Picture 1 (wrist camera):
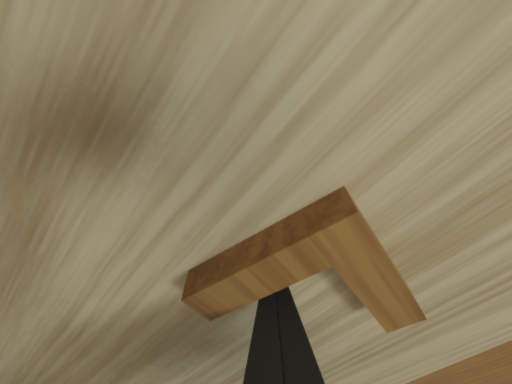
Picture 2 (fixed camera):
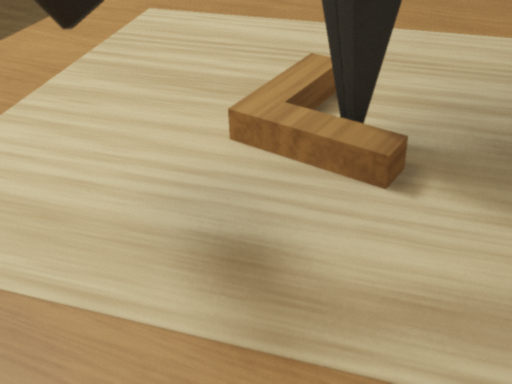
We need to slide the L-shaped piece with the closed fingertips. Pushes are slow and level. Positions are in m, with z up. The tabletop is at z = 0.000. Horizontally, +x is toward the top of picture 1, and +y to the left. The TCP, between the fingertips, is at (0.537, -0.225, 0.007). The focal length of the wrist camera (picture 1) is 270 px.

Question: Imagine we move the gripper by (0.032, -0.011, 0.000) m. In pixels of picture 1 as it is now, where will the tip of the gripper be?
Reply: (304, 237)

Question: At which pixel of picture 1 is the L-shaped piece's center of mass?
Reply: (316, 268)

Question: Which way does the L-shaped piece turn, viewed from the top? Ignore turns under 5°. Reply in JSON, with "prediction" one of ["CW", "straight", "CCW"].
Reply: {"prediction": "CW"}

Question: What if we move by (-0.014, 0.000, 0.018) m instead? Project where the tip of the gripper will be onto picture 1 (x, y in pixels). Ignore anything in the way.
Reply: (275, 339)

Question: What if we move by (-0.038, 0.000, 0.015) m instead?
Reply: (273, 359)

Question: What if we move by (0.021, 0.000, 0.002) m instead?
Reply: (276, 259)
